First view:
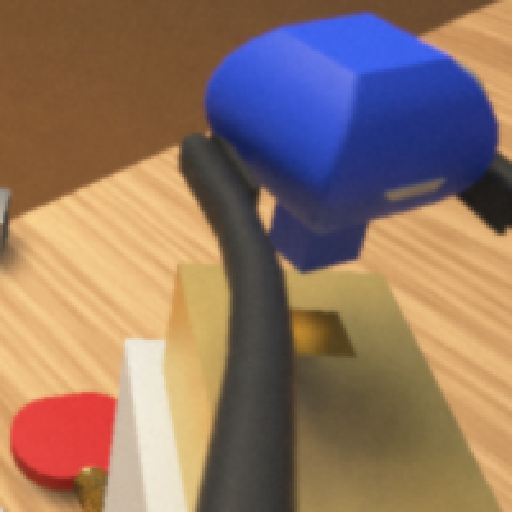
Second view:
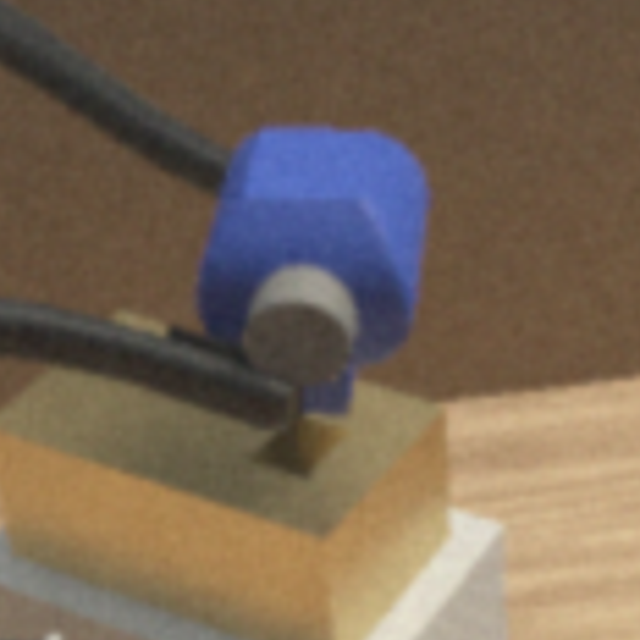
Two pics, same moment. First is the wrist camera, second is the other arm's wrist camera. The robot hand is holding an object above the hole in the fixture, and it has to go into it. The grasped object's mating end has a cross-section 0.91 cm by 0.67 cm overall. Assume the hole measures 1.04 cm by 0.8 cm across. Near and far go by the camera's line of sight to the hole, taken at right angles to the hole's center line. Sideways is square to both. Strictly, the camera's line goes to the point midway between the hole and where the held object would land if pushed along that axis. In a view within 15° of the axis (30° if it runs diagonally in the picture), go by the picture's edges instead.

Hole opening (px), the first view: (306, 331)
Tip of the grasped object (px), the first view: (311, 252)
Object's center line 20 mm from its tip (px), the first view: (344, 118)
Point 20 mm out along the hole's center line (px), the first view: (336, 209)
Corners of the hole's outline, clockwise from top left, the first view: (257, 306), (338, 311), (357, 358), (272, 352)
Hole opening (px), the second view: (299, 445)
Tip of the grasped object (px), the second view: (324, 391)
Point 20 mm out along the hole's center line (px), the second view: (285, 304)
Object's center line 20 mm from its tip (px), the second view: (316, 245)
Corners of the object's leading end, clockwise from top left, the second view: (301, 368), (355, 369), (348, 415), (292, 414)
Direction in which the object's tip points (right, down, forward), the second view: [-0.01, 0.78, 0.63]
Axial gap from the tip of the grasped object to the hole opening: 9 mm
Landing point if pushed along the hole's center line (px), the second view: (330, 456)
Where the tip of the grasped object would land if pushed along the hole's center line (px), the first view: (298, 306)
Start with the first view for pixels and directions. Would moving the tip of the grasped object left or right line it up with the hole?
Right
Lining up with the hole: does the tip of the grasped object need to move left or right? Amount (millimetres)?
Right, 2 mm
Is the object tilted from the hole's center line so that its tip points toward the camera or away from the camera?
Toward
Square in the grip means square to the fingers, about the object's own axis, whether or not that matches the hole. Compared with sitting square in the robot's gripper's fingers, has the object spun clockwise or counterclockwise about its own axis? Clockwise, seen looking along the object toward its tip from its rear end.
Counterclockwise
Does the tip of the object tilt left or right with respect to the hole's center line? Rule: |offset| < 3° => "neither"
neither
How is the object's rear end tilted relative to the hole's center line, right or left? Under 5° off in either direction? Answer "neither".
neither
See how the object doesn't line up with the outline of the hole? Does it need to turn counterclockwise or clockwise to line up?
clockwise
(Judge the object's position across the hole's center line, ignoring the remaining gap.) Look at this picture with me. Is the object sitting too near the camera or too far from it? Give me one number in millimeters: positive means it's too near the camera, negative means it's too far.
-4 mm
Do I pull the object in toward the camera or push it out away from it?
Pull it in toward the camera, 4 mm.
